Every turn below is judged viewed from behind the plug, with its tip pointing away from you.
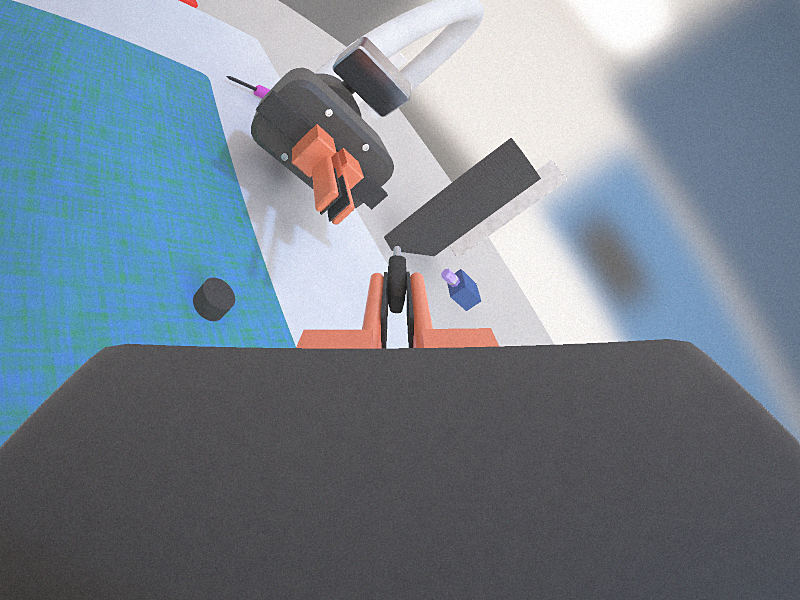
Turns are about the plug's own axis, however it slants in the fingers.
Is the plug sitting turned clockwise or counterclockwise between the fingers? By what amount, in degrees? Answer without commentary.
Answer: 5° clockwise

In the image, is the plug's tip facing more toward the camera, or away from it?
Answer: away
